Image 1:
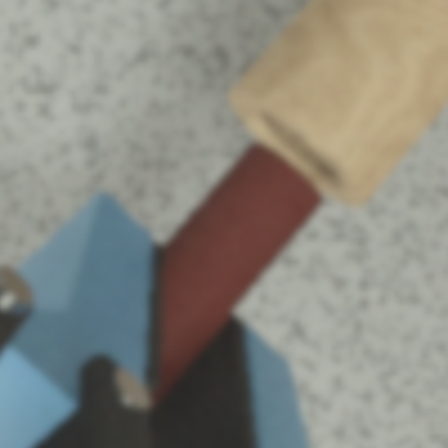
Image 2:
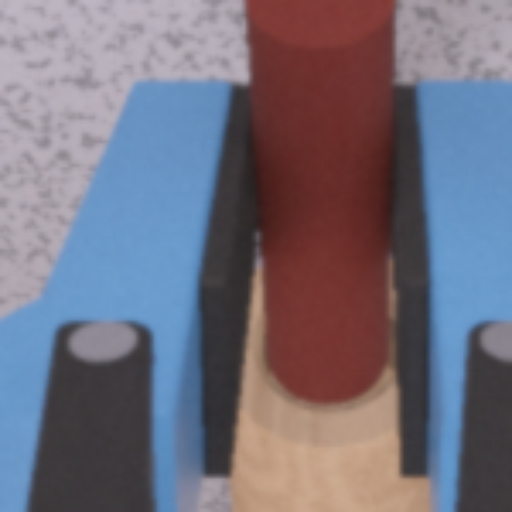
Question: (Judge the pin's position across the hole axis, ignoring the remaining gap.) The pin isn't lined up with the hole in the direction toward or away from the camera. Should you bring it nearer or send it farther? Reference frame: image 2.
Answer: Farther
